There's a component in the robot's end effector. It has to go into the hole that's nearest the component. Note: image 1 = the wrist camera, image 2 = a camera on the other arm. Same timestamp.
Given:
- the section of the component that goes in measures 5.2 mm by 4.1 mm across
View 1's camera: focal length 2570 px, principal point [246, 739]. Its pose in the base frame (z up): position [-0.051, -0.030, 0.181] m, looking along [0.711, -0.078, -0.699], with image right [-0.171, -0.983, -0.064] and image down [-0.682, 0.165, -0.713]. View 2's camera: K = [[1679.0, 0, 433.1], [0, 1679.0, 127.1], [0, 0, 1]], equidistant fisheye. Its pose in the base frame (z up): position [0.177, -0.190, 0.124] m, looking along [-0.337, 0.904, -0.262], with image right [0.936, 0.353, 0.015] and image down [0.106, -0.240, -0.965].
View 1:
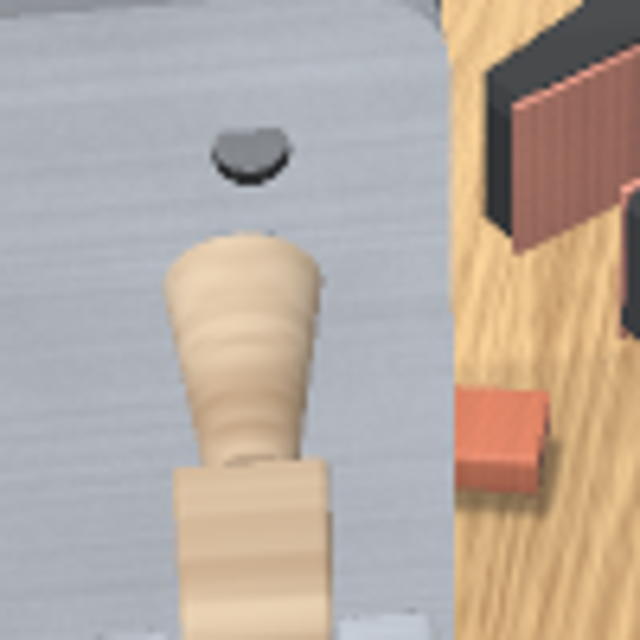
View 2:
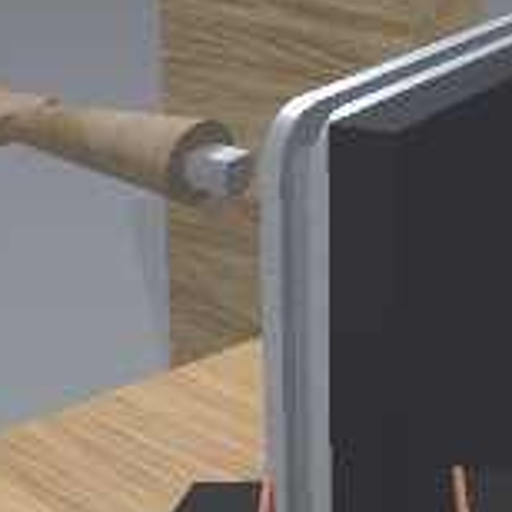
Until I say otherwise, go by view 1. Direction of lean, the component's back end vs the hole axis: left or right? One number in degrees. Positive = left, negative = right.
1.5
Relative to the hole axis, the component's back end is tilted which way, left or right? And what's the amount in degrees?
Left, 1.5°
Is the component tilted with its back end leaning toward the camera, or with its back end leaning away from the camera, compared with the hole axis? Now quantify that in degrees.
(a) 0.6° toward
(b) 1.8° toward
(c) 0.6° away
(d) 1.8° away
b
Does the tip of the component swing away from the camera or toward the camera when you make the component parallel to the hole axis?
Toward
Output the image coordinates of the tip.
[241, 249]
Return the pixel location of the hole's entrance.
[251, 151]
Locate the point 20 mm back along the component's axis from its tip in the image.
[248, 410]
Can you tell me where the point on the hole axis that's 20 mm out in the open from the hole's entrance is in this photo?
[266, 303]
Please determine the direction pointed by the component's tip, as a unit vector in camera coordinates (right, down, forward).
[-0.03, -0.68, 0.74]
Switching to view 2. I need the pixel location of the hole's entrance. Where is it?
[350, 198]
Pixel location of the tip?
[239, 171]
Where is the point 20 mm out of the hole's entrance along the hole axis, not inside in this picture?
[175, 167]
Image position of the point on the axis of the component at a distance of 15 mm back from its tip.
[120, 144]
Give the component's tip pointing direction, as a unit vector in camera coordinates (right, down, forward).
[0.87, 0.17, -0.46]
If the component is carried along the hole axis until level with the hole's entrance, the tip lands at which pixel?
[357, 191]
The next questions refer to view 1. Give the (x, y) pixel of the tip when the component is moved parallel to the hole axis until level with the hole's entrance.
[231, 150]
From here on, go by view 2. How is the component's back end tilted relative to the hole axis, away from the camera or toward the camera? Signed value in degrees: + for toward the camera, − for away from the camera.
-0.8
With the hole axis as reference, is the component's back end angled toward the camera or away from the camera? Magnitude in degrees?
Away, 0.8°
